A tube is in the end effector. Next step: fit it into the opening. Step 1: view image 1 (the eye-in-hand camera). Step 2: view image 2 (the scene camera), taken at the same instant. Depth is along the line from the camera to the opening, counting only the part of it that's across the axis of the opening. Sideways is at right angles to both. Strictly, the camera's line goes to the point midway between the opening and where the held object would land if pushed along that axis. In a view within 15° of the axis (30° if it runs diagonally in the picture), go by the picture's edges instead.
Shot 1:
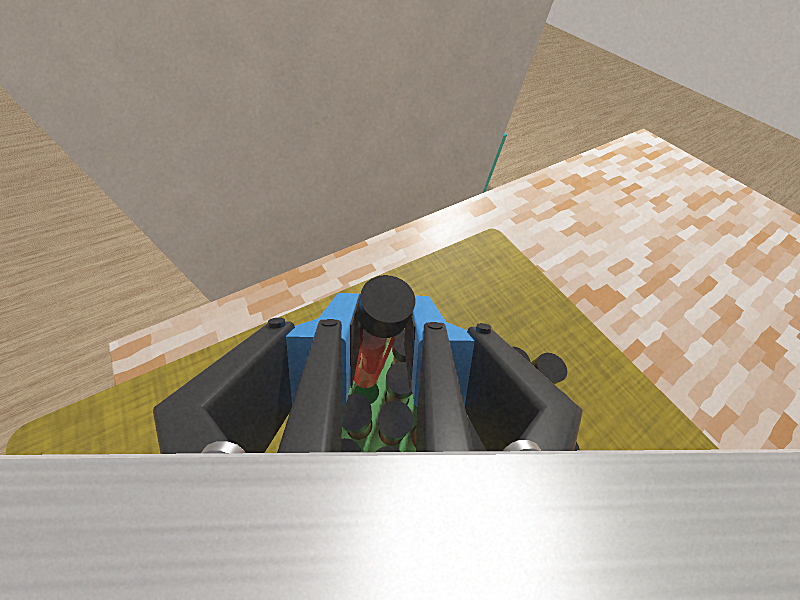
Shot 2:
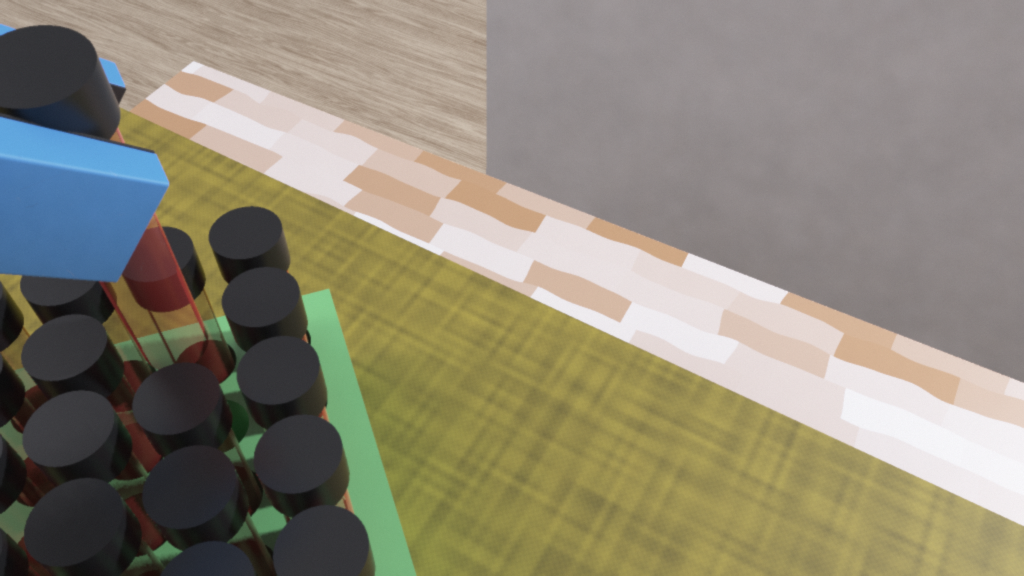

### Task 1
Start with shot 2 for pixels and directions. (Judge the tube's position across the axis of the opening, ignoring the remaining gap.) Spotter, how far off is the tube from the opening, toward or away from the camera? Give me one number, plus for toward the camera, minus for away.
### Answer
+0.9 mm

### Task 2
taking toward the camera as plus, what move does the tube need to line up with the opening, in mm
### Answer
-0.9 mm

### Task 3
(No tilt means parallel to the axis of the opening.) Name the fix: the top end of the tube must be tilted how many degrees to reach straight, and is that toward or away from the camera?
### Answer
7 degrees away from the camera

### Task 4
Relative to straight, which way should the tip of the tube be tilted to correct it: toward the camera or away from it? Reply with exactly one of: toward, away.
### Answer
toward

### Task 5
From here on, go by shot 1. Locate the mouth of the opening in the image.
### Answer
(366, 392)

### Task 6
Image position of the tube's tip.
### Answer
(365, 375)

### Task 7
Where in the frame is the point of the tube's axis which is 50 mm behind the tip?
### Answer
(374, 345)

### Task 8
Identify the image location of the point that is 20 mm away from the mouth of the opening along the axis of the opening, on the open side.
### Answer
(365, 385)

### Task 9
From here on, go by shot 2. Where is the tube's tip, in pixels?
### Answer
(176, 344)

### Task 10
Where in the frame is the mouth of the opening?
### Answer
(216, 426)

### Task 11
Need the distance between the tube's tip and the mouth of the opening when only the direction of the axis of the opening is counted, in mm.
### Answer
43.5 mm

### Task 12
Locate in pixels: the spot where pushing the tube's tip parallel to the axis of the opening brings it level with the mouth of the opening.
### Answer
(217, 429)

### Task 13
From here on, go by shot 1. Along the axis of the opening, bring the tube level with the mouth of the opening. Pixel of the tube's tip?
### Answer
(367, 392)

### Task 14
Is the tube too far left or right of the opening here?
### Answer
right

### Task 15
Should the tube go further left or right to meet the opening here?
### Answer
left
